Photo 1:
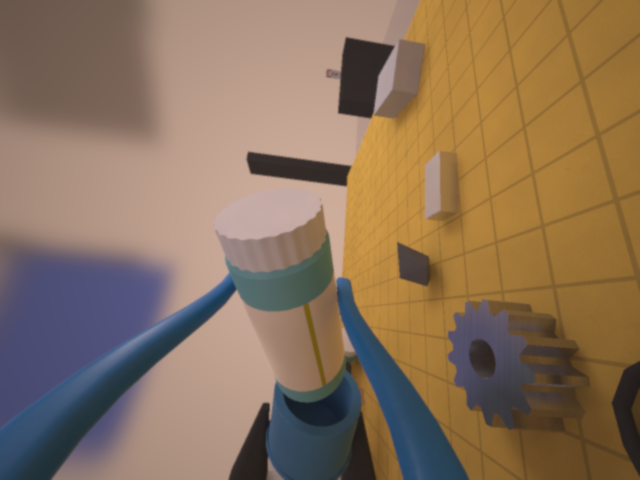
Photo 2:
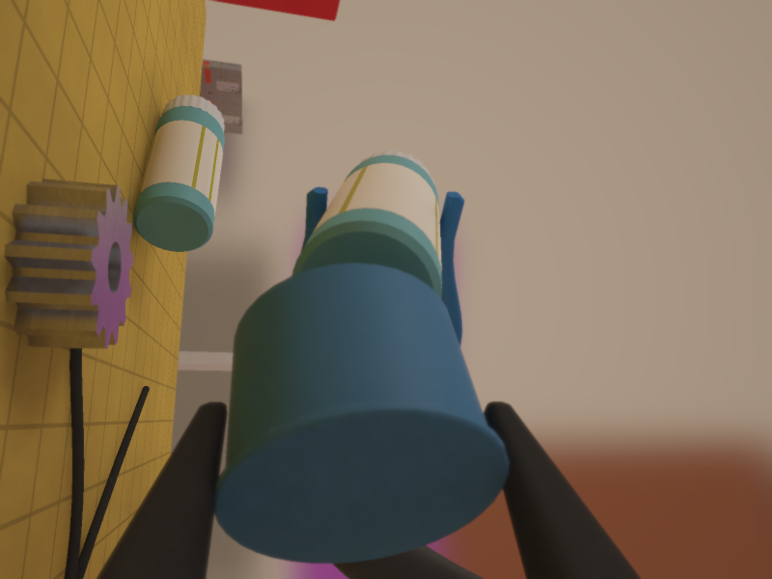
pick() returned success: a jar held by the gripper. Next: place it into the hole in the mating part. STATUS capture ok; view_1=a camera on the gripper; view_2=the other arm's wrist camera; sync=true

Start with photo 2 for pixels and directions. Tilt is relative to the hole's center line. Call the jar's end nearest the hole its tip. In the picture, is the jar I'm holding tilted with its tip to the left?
Yes
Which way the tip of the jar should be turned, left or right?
It should be turned to the right.
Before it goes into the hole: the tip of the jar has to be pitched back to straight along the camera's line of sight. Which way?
Away from the lens
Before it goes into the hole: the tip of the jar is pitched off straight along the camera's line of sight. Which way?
Toward the lens
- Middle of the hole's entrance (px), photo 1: [318, 390]
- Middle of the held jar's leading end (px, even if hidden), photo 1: [310, 365]
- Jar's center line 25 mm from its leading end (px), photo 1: [303, 337]
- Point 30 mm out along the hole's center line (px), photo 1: [326, 347]
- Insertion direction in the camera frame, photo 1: [-0.15, 0.94, 0.32]
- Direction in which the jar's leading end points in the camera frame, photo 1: [0.13, 0.83, 0.55]
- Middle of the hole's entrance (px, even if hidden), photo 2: [345, 346]
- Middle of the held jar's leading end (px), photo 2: [364, 296]
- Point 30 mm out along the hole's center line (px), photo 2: [333, 264]
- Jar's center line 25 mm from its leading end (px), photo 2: [374, 259]
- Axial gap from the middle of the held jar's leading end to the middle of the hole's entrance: 16 mm
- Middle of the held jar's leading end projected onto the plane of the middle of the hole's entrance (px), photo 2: [373, 343]
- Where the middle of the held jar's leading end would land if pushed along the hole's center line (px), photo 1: [306, 387]
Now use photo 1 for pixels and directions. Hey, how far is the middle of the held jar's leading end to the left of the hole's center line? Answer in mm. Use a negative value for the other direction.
7
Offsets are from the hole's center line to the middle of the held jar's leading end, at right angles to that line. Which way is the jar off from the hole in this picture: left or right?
left
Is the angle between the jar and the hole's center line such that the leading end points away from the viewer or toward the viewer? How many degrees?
Away, 17°
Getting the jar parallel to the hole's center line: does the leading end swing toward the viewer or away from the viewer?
Toward
